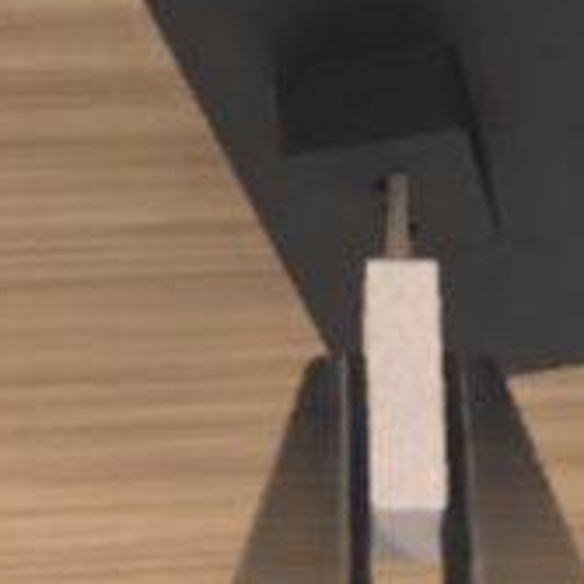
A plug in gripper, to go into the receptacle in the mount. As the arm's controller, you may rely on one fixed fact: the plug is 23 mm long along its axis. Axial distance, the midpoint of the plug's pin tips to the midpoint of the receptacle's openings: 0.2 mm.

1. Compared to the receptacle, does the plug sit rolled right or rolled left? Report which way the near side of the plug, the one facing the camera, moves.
Right
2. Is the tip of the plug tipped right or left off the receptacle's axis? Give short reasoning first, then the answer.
Tip at [395, 202]
20 mm back along its center line: [404, 488]
If it were straight, that would be at [425, 486]
The difference has a component of 21.8 px left
At about 15.81 px/mm, that's 21.8 / 15.81 = 1.4 mm
Its tail end leans asin(1.4 / 20) = 4° that way, so its tip points right
=> Right
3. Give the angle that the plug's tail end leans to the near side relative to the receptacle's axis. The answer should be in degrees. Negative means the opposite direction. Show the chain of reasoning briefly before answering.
If it were straight, the plug would be seen about 63° from end-on
It's seen about 63° from end-on
Its tail end leans 63 - 63 = 0°
=> 0
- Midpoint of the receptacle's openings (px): [396, 209]
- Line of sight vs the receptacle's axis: 63°
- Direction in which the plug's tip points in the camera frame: [0.00, -0.81, 0.59]
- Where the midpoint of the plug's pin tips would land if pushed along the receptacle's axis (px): [395, 199]
